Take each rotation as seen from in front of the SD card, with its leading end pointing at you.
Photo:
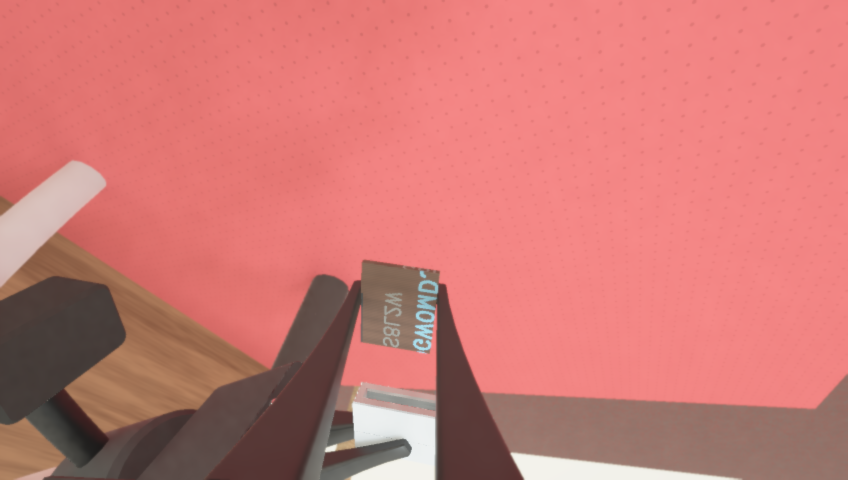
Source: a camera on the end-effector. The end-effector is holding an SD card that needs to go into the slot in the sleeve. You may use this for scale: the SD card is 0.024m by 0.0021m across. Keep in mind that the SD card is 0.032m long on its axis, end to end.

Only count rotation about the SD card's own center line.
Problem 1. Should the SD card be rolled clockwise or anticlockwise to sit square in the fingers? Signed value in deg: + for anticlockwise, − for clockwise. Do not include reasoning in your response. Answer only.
-6
